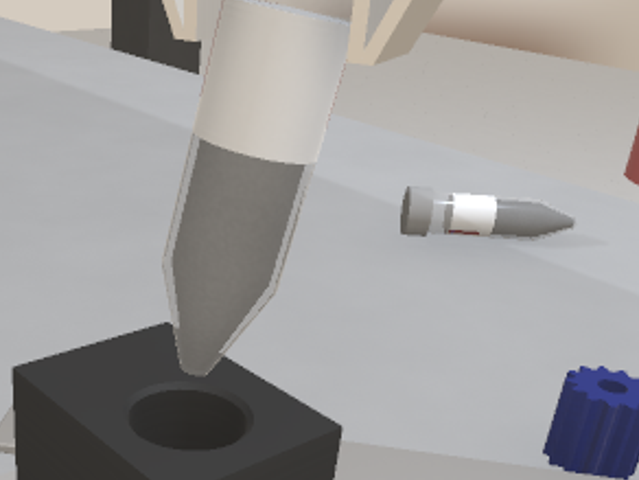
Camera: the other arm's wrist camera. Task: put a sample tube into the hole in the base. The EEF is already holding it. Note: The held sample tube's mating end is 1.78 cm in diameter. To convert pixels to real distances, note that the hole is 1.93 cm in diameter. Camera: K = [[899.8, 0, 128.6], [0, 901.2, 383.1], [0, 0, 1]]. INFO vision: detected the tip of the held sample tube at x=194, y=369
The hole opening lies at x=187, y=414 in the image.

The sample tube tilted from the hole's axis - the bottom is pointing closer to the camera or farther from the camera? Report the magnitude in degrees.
Closer, 4°
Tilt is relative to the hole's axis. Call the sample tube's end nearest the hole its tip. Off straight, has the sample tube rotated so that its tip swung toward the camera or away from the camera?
Toward the camera
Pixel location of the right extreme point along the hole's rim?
x=247, y=418
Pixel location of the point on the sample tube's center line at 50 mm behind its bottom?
x=282, y=38
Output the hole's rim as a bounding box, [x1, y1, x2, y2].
[128, 384, 247, 446]
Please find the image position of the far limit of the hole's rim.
x=190, y=384
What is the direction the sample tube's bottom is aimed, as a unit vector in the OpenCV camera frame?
[-0.20, 0.87, 0.44]
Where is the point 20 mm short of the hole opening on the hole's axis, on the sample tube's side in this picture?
x=195, y=300
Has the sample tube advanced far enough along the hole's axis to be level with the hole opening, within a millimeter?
No
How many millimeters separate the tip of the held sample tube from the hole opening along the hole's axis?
7.8 mm
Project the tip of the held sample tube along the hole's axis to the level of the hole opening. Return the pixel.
x=191, y=411
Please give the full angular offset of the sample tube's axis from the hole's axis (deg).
11°
